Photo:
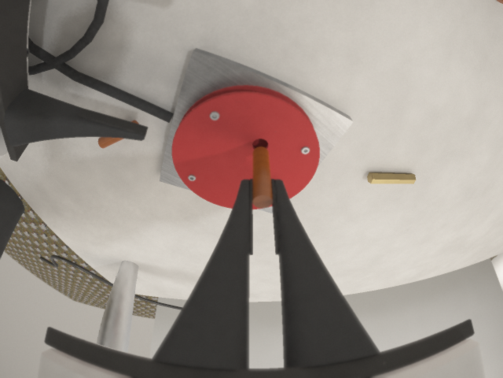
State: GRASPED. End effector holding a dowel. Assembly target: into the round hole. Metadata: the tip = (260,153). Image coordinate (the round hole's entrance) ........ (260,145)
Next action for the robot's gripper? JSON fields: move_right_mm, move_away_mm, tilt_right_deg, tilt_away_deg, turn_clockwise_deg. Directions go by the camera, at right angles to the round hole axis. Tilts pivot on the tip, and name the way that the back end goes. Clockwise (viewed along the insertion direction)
{"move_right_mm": 0.0, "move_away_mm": 0.1, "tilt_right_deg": 0, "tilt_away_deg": 0, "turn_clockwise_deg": 0}
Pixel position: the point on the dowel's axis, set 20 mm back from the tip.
(262,183)
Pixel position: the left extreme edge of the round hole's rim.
(252,145)
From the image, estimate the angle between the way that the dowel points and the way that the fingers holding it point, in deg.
0
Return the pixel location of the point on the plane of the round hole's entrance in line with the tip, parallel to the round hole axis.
(260,145)
